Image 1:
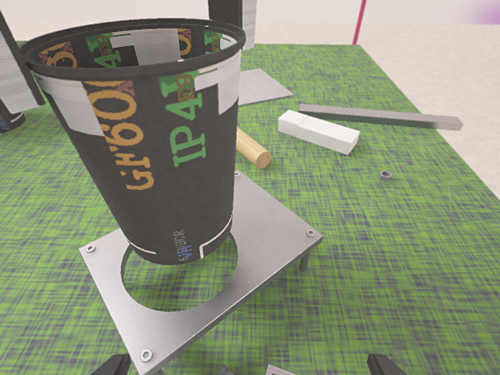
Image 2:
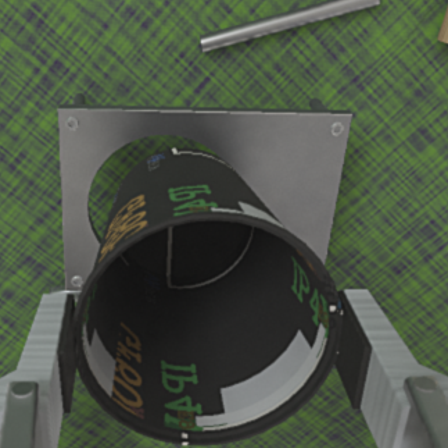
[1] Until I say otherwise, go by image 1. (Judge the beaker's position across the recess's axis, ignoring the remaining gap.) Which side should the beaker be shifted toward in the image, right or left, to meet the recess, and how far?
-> Left, 4.2 mm

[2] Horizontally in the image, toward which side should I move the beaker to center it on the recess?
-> The left.

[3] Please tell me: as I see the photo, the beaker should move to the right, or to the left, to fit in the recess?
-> To the left

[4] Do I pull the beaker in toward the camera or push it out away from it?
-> Pull it in toward the camera, 6.9 mm.

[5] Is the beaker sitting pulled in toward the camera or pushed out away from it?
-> Pushed out away from the camera, 6.9 mm.

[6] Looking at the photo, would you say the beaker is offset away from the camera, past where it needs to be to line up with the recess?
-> Yes

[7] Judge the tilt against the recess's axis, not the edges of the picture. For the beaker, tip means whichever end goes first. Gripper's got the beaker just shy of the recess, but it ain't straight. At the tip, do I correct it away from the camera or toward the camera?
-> Away
